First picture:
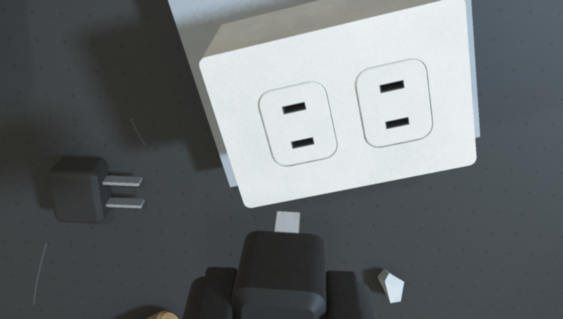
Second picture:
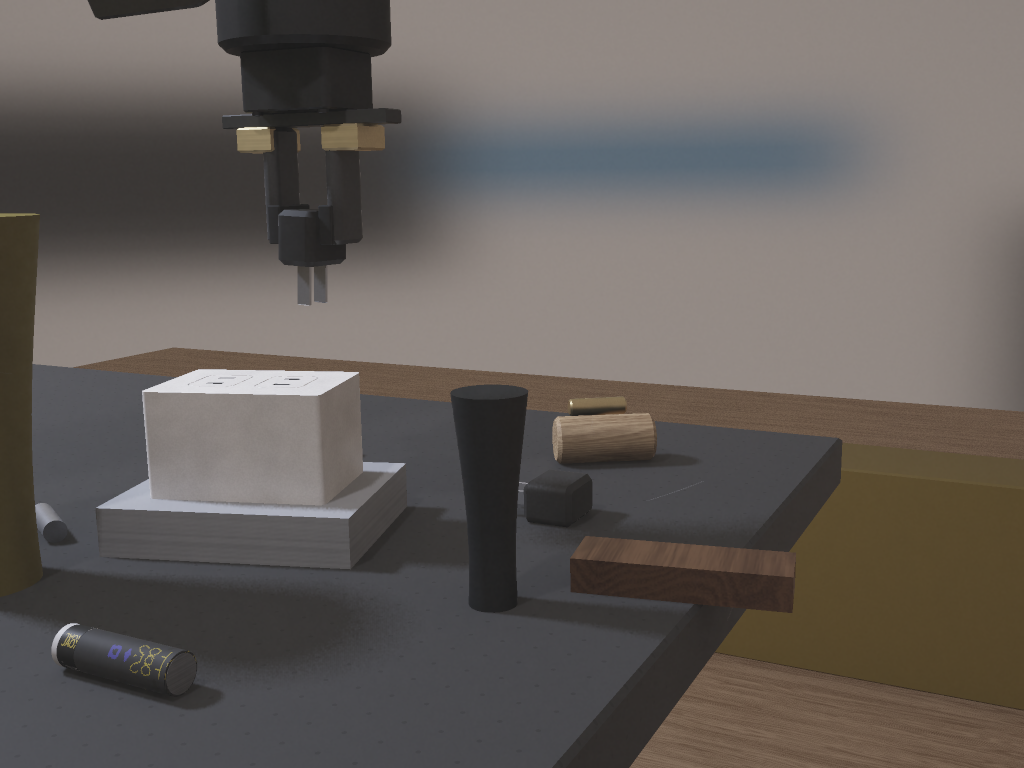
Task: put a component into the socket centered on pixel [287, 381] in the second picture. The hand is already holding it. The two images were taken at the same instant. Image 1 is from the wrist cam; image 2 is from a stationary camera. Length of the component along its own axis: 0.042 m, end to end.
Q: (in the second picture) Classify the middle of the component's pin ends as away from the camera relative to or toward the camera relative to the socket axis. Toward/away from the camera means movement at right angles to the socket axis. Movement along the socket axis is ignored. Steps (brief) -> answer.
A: The second picture: leading end at (312, 303), socket at (287, 381)
The first picture: leading end at (287, 231), socket at (298, 125)
Let g be the gap along the axis, d the offset away from the second picture's camera, and s the offset to the right in the second picture
s ≈ 13.2 mm
In the second picture it looks 34.9 mm out along the axis: 0.98 g + 0.18 d = 34.9
In the first picture it looks 30.1 mm out along the axis: 0.4 g + 0.78 d + 0.49 s = 30.1
Solving: g = 33.2 mm, d = 13.3 mm
Answer: away
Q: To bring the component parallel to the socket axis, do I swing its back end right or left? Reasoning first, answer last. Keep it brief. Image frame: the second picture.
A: Leading end at (312, 303)
30 mm back along its center line: (312, 237)
If it were straight, that would be at (309, 237)
The difference has a component of 3.3 px right
At about 2.26 px/mm, that's 3.3 / 2.26 = 1.5 mm
Its back end leans asin(1.5 / 30) = 3° that way, so its leading end points left
Answer: left
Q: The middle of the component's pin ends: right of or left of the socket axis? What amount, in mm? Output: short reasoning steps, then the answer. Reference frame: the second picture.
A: Leading end at (312, 303), socket at (287, 381)
Gap along the axis ≈ 33.0 mm
Pushed straight in, it lands at (316, 375)
Its miss has a component of 29.6 px right
Scale that way ≈ 2.24 px/mm
Offset = 29.6 / 2.24 = 13.2 mm
Answer: right, 13.2 mm
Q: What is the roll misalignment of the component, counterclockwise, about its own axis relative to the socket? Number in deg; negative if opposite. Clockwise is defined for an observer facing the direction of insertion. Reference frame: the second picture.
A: -15
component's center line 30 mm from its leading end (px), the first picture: (280, 308)
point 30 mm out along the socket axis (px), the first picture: (299, 169)
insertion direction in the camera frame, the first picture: [0.03, -0.46, 0.89]
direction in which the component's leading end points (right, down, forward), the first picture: [0.08, -0.47, 0.88]
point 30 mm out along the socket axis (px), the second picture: (283, 315)
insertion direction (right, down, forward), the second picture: [0.01, 0.98, 0.19]
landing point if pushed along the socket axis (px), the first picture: (288, 175)
